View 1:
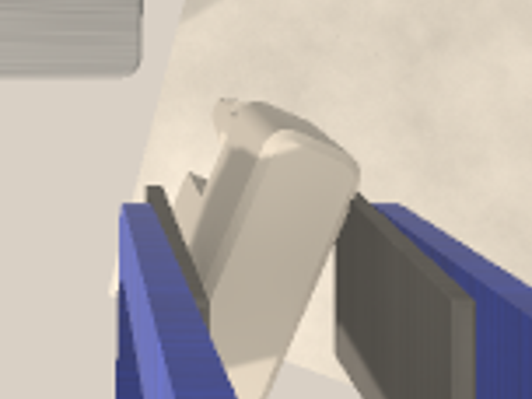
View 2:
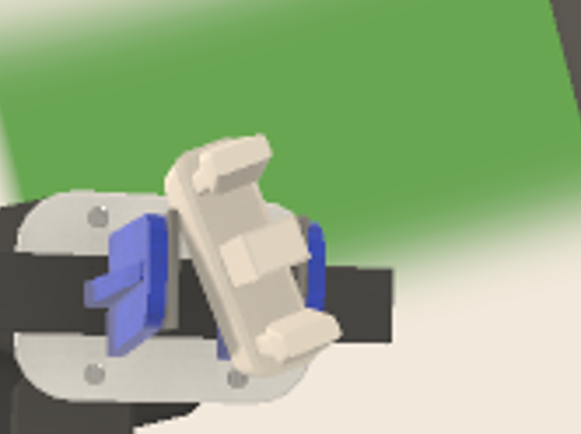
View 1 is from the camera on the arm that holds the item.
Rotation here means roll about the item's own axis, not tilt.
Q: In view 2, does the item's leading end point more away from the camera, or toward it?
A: toward
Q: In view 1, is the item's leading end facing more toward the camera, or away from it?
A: away
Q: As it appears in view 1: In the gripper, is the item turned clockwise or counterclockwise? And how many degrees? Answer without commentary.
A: 23.3 degrees clockwise
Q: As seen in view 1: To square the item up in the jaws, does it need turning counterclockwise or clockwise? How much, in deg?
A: 23.3 degrees counterclockwise
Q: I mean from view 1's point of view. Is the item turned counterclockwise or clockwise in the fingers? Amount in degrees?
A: 23.3 degrees clockwise
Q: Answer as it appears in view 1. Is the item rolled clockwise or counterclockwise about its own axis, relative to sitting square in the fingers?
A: clockwise
